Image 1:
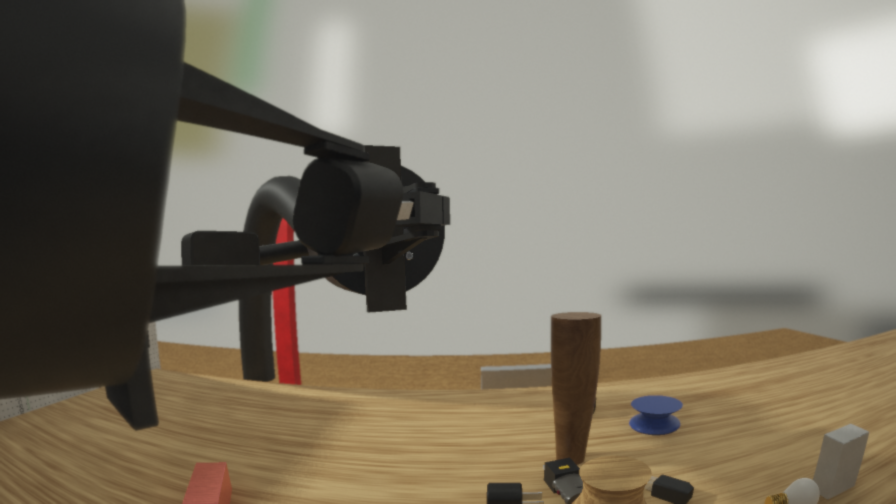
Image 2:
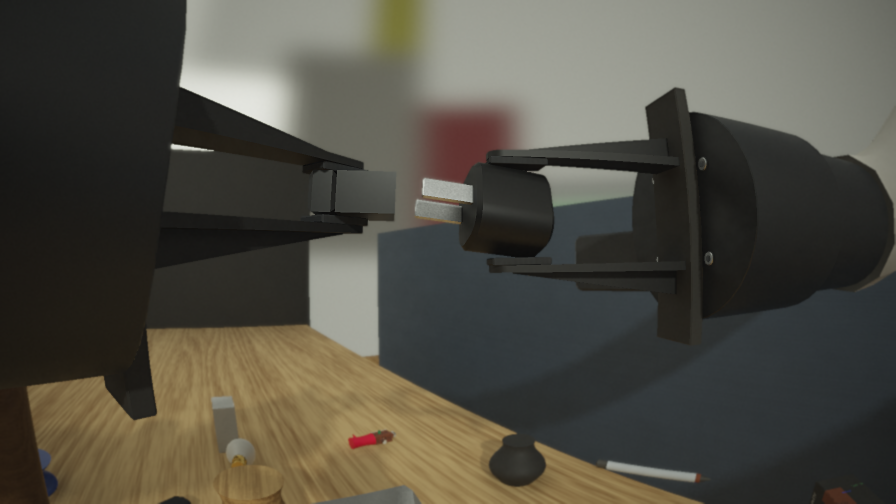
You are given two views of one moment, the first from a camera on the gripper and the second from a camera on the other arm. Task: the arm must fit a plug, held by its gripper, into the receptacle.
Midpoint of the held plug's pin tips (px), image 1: (395, 204)
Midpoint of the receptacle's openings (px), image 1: (398, 208)
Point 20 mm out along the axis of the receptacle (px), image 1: (365, 205)
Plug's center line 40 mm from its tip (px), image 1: (325, 207)
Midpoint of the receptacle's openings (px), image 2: (395, 198)
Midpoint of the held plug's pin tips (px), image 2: (418, 198)
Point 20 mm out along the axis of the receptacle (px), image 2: (459, 200)
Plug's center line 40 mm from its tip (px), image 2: (534, 216)
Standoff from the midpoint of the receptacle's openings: 7.5 mm
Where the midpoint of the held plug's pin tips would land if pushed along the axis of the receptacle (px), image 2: (395, 197)
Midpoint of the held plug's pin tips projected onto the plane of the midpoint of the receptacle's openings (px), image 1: (406, 205)
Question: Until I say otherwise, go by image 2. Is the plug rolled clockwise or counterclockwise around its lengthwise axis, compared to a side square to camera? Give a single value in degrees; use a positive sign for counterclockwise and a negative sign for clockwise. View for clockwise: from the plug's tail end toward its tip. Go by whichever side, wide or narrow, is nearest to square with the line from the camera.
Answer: -33.1
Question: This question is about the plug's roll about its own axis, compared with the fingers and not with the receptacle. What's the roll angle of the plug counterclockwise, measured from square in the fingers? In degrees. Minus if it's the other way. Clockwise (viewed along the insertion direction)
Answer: -22.5
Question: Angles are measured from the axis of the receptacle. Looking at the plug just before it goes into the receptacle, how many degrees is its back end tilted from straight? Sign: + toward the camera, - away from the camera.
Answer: -3.6°
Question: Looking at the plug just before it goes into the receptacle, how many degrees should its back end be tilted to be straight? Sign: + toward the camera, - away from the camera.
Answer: +3.6°
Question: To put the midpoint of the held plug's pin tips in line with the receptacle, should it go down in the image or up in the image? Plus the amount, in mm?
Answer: Down, 0.2 mm
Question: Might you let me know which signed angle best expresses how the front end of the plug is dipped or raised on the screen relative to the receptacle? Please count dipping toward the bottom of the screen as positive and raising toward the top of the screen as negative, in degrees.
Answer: -6.0°
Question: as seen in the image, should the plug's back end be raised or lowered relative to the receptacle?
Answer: it should be raised.
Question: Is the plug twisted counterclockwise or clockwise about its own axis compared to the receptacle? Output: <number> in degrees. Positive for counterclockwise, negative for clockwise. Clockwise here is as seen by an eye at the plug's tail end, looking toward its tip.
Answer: -23.0
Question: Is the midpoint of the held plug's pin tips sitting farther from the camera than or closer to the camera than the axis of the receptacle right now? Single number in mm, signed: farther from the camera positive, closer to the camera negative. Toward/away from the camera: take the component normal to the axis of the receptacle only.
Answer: 4.1
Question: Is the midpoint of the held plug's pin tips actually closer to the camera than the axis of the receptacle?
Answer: No
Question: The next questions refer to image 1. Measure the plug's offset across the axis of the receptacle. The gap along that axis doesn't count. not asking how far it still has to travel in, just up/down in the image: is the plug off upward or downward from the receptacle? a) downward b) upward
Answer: b
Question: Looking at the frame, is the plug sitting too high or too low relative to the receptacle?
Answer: Too high
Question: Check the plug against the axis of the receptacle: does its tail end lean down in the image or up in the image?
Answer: Down
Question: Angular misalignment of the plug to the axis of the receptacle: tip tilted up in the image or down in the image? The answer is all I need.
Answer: Up
